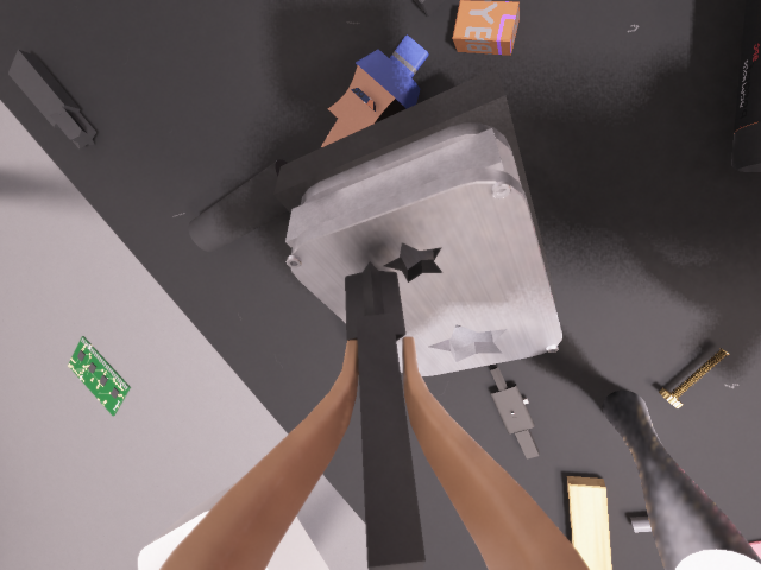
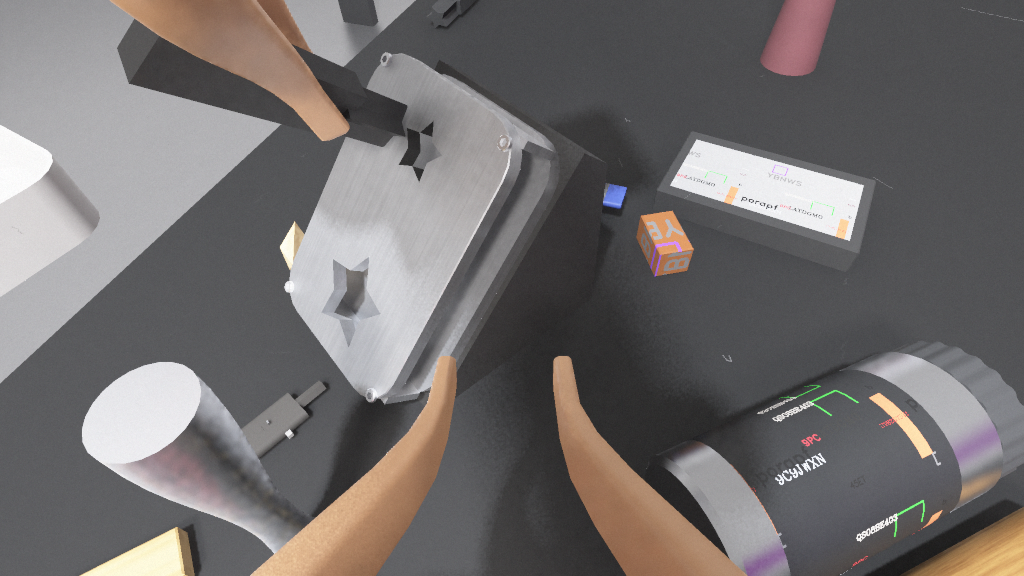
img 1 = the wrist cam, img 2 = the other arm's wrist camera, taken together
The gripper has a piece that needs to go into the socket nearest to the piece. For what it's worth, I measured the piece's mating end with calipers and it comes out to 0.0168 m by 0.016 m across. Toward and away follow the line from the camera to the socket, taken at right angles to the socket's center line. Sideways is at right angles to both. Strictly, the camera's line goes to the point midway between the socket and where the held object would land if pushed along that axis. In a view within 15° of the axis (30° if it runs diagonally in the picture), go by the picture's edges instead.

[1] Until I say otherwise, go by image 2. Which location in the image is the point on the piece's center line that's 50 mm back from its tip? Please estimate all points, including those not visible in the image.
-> (258, 75)

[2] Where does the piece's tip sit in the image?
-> (391, 122)

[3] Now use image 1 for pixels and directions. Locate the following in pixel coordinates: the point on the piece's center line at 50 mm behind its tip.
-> (384, 431)

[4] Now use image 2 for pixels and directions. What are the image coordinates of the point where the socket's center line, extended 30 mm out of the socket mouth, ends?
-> (343, 125)

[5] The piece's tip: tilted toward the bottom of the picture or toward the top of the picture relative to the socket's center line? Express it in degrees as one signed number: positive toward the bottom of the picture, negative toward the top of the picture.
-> 0

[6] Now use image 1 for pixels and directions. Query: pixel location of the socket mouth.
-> (415, 262)

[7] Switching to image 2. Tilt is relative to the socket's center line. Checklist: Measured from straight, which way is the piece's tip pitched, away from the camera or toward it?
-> The tip is pitched 6° away from the camera.

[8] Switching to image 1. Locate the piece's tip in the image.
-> (371, 279)

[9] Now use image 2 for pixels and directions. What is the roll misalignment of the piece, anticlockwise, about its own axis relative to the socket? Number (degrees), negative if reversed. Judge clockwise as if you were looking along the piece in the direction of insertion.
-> -25

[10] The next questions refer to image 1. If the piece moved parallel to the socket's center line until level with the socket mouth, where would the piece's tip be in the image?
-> (371, 271)

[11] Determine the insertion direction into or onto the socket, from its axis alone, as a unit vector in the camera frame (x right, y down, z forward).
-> [0.00, -0.81, 0.59]

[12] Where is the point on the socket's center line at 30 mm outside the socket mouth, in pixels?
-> (420, 346)

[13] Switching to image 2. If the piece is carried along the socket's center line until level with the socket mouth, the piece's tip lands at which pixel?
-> (398, 125)

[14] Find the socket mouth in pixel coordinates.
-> (419, 150)

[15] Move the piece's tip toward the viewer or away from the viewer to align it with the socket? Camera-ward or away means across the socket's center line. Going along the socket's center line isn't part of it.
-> Toward

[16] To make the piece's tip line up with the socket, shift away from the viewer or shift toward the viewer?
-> Toward

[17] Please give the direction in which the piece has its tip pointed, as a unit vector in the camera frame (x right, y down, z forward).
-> [0.51, -0.01, 0.86]

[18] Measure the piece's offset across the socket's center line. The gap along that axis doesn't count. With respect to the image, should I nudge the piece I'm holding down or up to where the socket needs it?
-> down

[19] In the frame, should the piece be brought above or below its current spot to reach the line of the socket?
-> Below

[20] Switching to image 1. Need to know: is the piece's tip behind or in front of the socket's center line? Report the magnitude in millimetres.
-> Behind, 4 mm

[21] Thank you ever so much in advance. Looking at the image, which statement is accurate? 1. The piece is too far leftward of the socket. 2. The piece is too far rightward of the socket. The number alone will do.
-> 1

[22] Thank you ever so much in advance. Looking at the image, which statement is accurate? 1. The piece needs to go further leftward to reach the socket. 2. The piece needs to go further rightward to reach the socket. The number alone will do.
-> 2
